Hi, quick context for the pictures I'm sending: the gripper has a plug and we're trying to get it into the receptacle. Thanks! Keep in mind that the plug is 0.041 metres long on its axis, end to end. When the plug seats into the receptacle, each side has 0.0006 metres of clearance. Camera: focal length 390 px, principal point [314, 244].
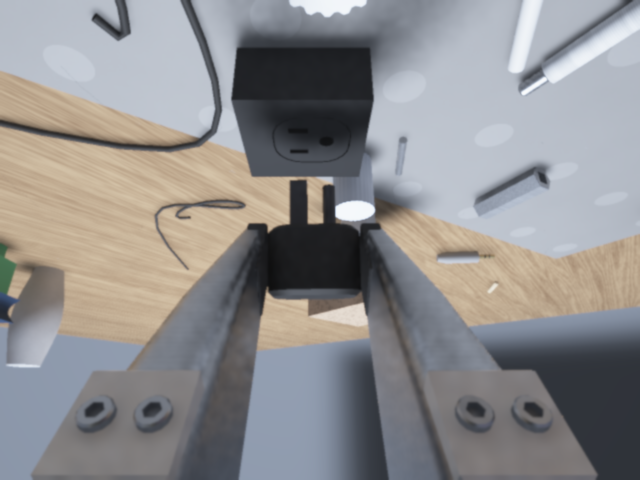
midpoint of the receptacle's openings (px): [311, 141]
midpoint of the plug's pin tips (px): [312, 186]
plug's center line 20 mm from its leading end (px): [313, 238]
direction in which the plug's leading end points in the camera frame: [-0.02, -0.98, 0.20]
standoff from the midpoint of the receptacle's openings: 21 mm
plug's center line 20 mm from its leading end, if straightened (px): [312, 235]
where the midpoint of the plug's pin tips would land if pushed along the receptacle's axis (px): [312, 138]

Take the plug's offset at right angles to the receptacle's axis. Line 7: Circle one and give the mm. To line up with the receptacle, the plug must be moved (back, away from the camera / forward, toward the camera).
Back, away from the camera, 2 mm

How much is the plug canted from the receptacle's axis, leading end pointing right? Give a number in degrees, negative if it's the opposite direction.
-1.0

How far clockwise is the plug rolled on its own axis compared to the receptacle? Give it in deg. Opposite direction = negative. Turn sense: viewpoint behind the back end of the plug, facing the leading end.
0.1

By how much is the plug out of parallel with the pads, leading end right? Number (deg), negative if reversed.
-0.9

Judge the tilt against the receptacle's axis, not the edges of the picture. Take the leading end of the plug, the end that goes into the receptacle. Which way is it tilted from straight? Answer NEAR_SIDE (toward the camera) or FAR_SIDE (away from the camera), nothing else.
NEAR_SIDE
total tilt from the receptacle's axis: 11.2°
